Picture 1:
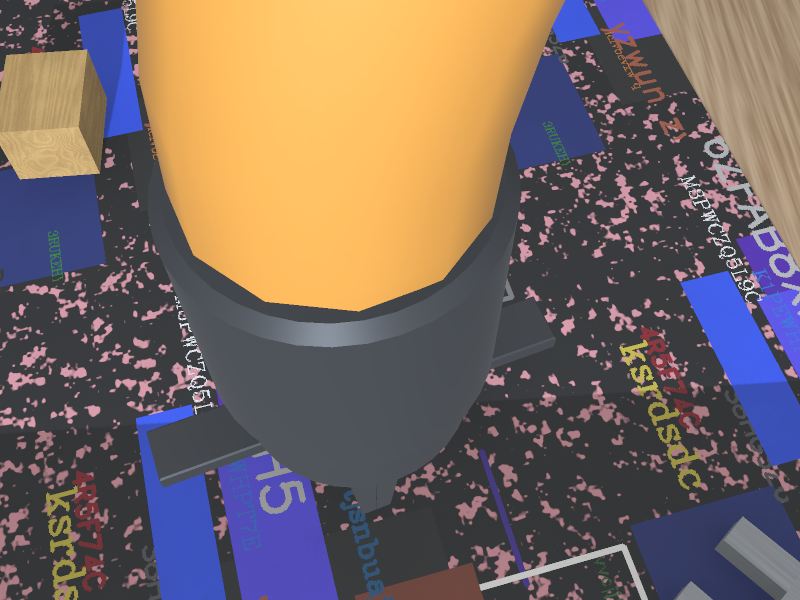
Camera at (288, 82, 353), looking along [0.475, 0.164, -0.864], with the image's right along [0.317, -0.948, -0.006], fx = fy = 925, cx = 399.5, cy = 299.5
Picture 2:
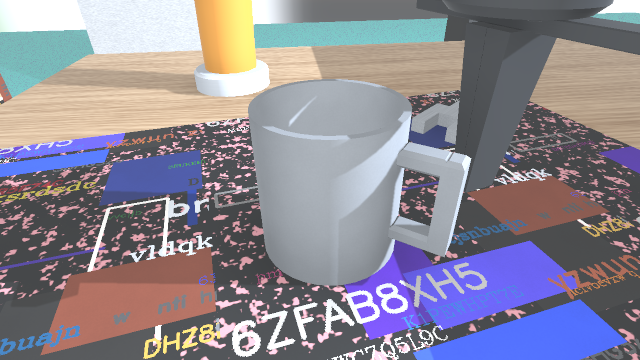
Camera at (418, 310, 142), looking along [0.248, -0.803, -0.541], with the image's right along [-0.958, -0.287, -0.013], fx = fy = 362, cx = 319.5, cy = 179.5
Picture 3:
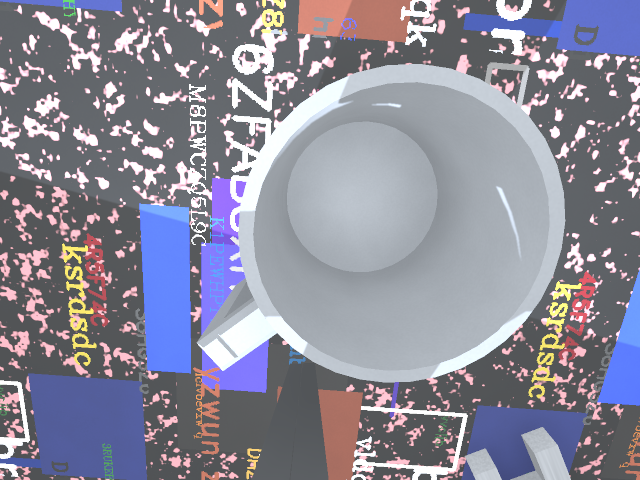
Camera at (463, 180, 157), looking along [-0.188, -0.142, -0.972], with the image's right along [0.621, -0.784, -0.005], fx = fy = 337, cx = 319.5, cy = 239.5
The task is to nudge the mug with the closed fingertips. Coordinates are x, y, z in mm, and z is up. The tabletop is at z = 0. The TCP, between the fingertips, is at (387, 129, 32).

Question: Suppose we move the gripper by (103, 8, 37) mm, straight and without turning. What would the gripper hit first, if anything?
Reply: The mug

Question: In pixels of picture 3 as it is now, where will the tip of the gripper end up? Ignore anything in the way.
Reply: (515, 181)

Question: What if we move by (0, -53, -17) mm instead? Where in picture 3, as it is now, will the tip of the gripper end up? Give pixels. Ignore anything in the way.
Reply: (389, 416)

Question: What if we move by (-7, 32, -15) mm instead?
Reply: (241, 332)

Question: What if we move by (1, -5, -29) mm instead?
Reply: (315, 346)

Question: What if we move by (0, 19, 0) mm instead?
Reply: (267, 356)
